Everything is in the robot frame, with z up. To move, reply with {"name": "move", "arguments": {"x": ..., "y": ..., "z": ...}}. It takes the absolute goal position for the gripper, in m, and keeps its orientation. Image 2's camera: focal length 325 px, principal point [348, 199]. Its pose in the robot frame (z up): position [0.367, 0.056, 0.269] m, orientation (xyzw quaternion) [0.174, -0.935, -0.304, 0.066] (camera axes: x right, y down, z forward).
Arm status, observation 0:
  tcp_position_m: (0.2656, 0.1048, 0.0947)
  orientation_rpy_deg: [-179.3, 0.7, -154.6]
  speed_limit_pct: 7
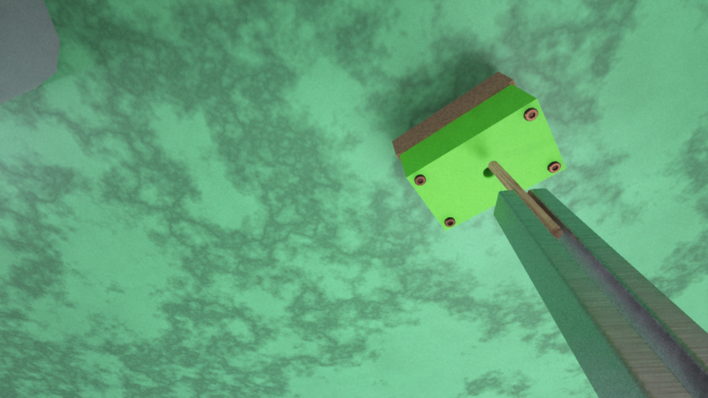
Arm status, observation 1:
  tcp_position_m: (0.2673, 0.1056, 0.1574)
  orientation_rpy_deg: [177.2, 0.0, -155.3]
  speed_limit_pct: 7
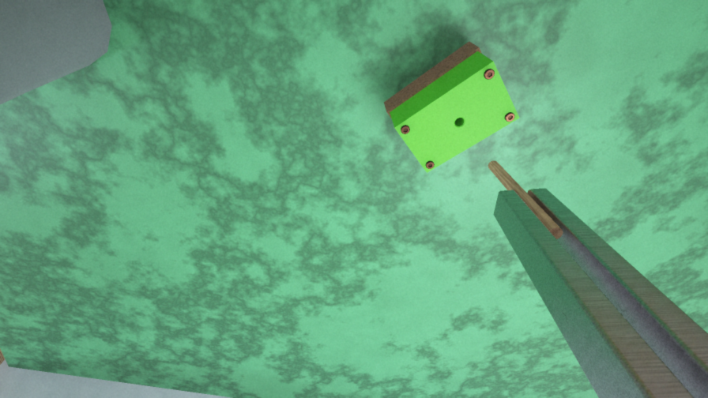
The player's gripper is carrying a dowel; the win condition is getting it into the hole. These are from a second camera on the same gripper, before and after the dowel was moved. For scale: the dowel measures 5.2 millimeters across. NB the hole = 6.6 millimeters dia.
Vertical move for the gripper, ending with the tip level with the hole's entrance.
{"name": "move", "arguments": {"x": 0.2673, "y": 0.1056, "z": 0.0879}}

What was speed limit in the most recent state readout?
7%

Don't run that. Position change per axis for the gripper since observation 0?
(0.0017, 0.0008, 0.0627)

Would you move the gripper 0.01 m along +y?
{"name": "move", "arguments": {"x": 0.2673, "y": 0.1156, "z": 0.1574}}
